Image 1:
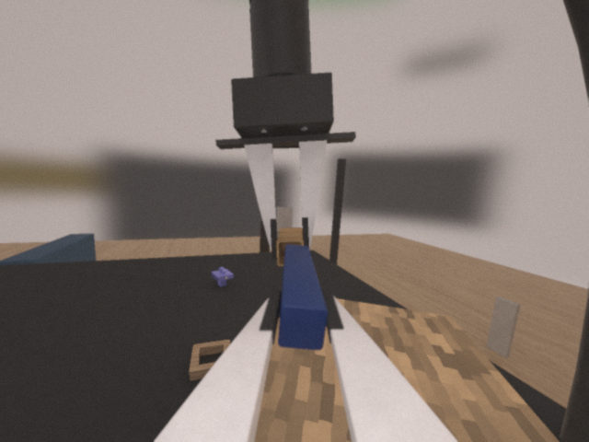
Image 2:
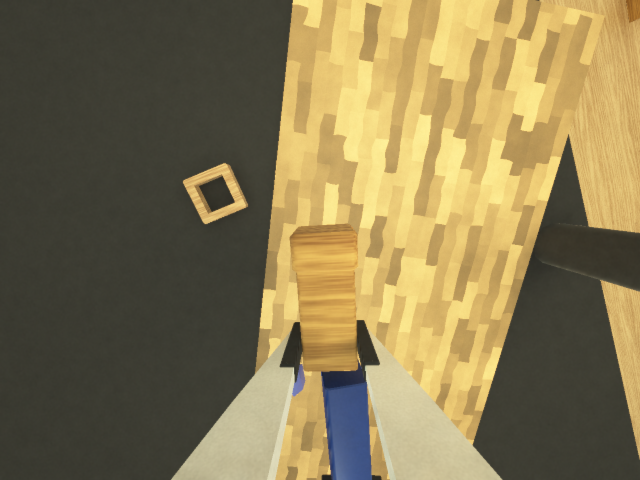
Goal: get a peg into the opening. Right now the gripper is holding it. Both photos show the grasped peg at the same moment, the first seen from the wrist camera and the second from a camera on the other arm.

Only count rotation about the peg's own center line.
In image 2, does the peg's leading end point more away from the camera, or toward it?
Toward
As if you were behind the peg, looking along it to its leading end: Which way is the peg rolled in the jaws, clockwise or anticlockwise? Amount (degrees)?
Clockwise, 9 degrees
